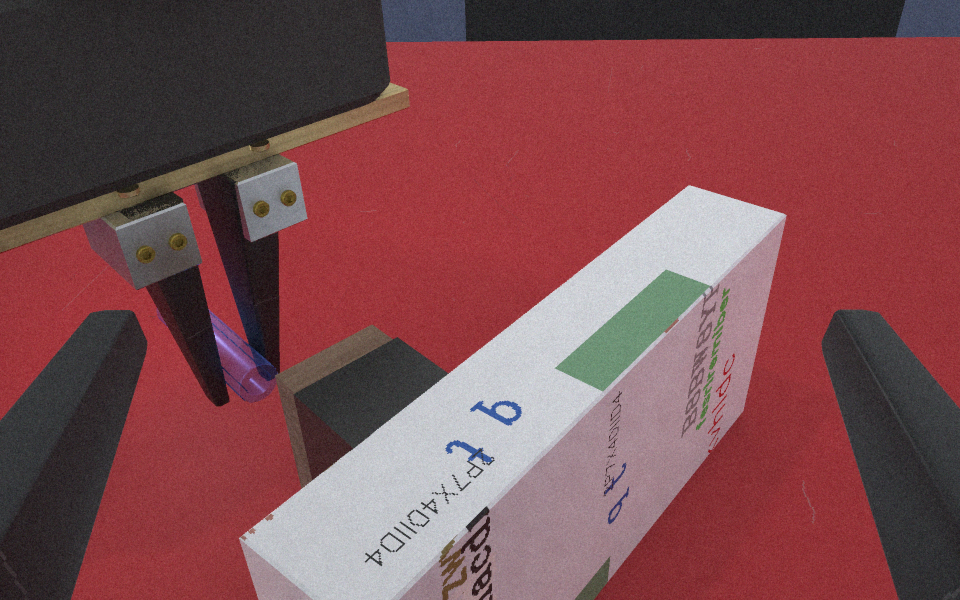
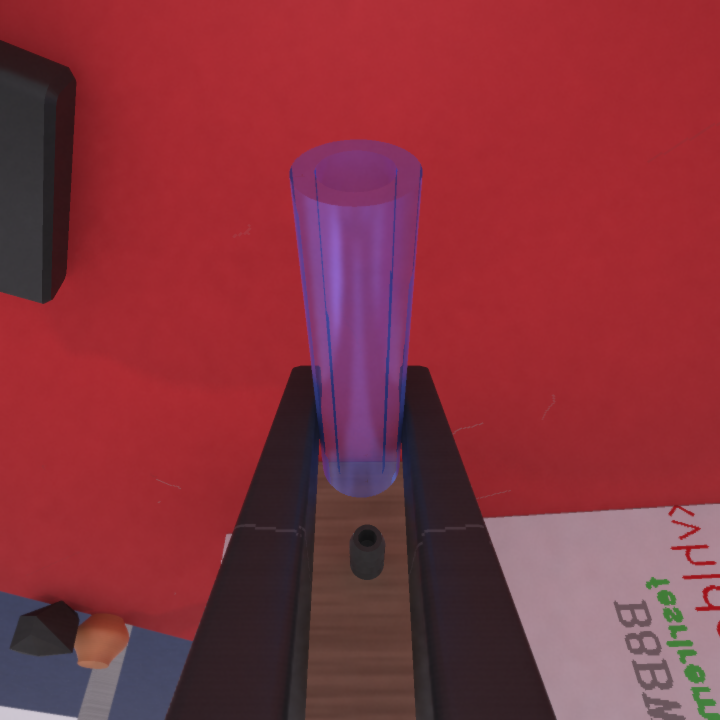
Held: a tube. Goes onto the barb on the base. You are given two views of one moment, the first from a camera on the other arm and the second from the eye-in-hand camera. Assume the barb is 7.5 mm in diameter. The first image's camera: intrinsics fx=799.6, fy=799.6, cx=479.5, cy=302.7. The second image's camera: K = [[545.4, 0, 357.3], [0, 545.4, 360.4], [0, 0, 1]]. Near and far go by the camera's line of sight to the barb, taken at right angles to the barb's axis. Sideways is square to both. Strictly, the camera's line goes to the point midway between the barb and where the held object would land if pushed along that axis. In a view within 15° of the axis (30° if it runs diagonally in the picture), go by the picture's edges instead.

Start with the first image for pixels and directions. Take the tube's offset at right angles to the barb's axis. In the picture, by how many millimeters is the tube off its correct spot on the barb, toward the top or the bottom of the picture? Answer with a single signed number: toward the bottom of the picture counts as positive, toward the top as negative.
+1.2 mm
